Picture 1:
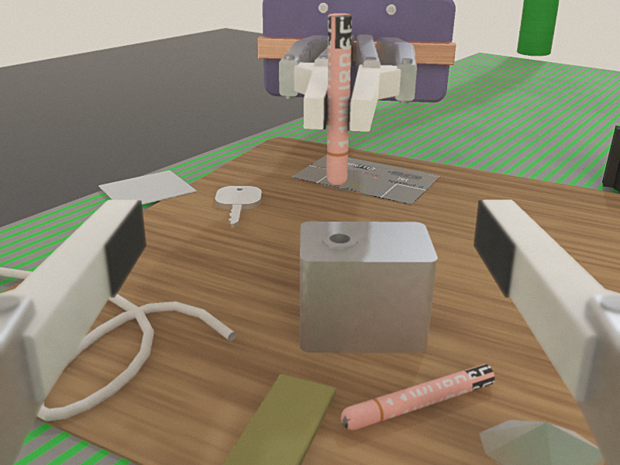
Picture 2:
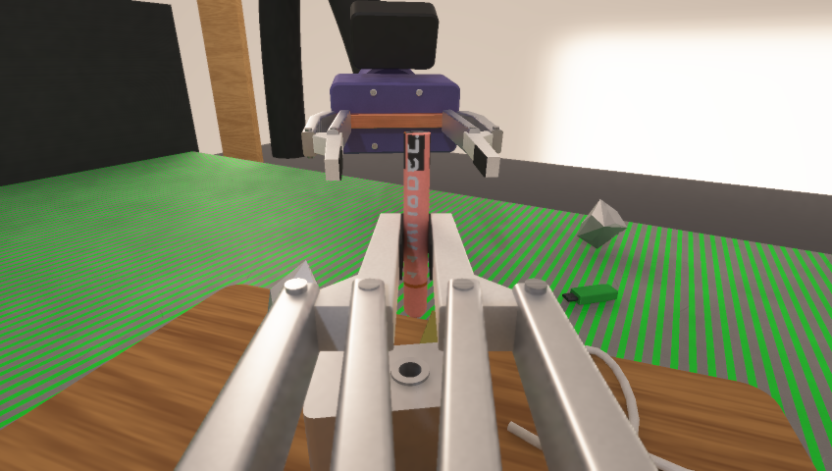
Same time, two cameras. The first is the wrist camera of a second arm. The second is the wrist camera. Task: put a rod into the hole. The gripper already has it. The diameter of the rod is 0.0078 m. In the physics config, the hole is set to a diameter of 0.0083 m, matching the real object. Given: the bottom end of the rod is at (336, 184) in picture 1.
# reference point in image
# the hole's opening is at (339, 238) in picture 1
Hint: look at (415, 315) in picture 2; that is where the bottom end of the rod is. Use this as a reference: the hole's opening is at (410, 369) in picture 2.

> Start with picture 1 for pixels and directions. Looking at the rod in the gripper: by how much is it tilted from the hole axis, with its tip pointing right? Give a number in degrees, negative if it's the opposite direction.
+1
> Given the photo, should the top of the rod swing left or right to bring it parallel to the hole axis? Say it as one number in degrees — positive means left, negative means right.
-1
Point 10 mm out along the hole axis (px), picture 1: (340, 215)
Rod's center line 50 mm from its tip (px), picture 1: (339, 49)
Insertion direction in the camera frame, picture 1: [-0.01, 0.89, 0.45]
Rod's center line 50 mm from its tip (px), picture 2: (416, 171)
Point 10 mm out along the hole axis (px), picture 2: (409, 346)
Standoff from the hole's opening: 22.8 mm
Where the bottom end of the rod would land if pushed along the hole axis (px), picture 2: (415, 369)
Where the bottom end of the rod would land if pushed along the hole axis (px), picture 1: (335, 238)
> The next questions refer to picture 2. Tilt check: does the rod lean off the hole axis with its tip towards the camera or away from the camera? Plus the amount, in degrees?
Towards, 1 degree
